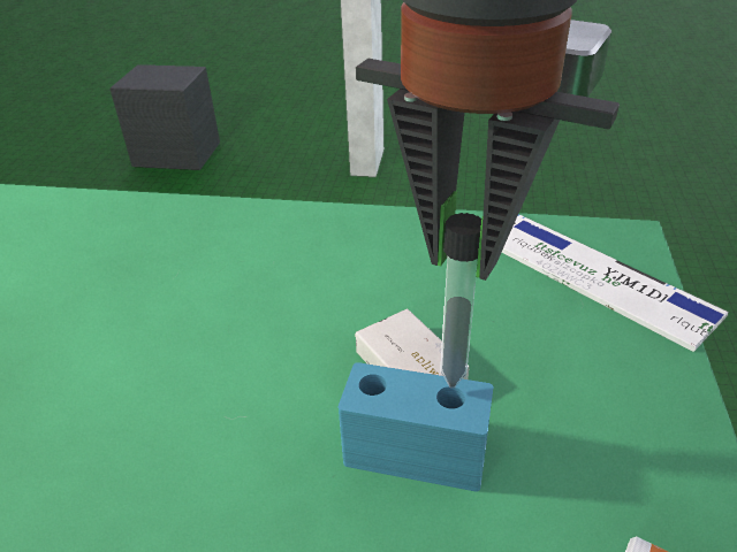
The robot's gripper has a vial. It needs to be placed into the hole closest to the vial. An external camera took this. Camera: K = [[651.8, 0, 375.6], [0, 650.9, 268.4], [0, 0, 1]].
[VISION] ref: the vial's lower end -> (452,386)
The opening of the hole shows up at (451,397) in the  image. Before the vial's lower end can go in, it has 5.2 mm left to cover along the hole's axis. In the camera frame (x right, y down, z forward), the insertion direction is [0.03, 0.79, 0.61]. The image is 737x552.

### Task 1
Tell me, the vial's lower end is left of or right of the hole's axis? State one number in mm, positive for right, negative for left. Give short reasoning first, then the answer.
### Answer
Tip at (452,386), hole at (451,397)
Gap along the axis ≈ 5.2 mm
Pushed straight in, it lands at (451,392)
Its miss has a component of 0.5 px right
Scale that way ≈ 1.98 px/mm
Offset = 0.5 / 1.98 = 0.3 mm
Final answer: 0.3
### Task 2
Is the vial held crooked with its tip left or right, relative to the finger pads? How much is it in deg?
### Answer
0°
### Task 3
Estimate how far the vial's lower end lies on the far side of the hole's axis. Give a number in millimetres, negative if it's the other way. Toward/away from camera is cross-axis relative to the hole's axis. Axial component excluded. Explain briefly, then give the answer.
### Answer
Tip at (452,386), hole at (451,397)
Gap along the axis ≈ 5.2 mm
Pushed straight in, it lands at (451,392)
Its miss has a component of 4.7 px farther from the camera
Scale that way ≈ 1.49 px/mm
Offset = 4.7 / 1.49 = 3.2 mm
Final answer: 3.2
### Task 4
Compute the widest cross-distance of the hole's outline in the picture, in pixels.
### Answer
29 px
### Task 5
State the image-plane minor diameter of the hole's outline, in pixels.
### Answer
22 px
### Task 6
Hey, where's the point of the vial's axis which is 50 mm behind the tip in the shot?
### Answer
(458,312)
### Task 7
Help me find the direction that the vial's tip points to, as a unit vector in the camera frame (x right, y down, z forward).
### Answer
[0.02, 0.79, 0.62]
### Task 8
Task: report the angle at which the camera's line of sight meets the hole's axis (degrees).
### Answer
41°
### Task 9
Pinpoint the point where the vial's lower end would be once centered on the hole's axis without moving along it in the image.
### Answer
(451,390)
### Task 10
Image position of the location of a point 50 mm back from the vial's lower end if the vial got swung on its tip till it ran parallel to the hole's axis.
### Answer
(457,311)
